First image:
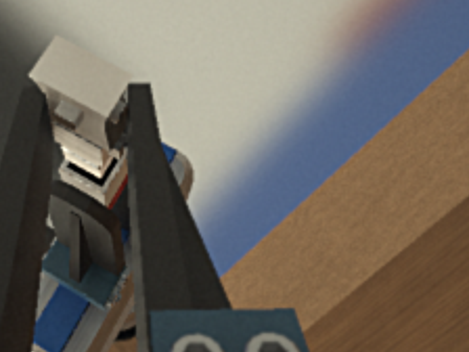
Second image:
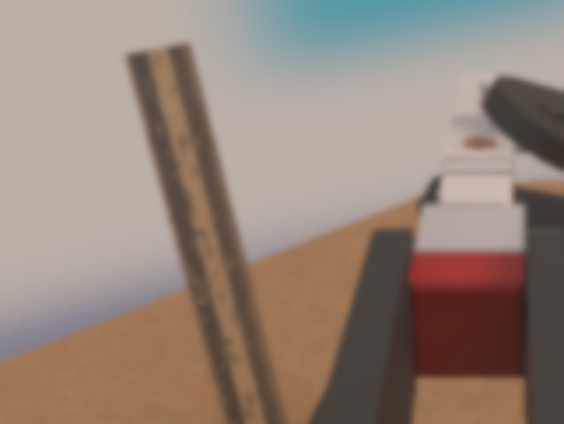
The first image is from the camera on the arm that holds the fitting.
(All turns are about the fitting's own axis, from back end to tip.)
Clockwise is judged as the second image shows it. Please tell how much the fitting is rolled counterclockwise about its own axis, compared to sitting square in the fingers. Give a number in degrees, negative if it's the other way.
31.4
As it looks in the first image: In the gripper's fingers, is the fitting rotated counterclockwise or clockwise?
Clockwise
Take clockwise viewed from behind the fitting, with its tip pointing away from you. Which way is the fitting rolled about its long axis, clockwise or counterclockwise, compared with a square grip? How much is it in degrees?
31.4° clockwise
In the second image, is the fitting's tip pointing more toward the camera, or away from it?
Toward
